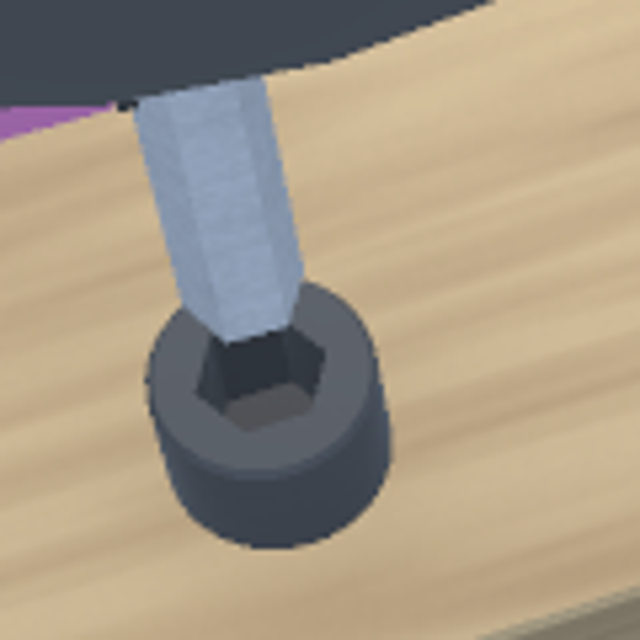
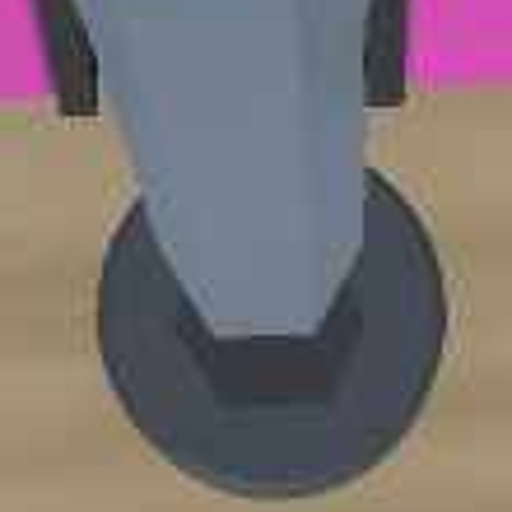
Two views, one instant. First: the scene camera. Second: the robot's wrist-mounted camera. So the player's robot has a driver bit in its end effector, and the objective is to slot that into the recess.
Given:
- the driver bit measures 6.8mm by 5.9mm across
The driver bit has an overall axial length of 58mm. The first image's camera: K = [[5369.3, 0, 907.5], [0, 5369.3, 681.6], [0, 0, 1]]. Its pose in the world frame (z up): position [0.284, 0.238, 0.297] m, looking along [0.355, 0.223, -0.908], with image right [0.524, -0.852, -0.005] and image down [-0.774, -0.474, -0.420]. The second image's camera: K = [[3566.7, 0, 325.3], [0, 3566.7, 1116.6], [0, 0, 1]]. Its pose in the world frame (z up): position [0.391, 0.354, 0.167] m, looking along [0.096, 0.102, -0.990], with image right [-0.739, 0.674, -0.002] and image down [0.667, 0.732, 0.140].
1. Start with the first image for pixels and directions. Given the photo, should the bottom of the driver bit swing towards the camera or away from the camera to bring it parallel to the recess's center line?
towards

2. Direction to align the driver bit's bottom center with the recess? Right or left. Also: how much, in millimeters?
left, 0.1 mm

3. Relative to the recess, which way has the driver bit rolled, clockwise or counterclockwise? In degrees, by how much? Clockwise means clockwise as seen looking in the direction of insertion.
clockwise, 2°

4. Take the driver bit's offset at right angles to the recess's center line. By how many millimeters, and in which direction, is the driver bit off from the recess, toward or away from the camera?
1.3 mm toward the camera

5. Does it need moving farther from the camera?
Yes.
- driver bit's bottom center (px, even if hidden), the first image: [243, 291]
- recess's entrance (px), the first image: [260, 372]
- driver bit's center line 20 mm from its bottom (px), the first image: [202, 112]
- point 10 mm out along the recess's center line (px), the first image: [239, 285]
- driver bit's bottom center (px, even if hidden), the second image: [261, 248]
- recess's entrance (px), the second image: [271, 314]
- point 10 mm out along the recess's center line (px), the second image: [266, 290]
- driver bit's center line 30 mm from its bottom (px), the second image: [235, 79]
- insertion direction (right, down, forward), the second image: [0.00, -0.14, 0.99]
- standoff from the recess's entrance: 11.6 mm
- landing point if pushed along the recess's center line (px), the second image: [267, 280]
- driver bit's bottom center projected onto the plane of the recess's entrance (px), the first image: [268, 391]

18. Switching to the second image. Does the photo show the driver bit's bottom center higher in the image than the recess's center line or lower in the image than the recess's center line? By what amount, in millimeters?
higher, 1.3 mm

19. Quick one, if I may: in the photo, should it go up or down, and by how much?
Down, 1.3 mm
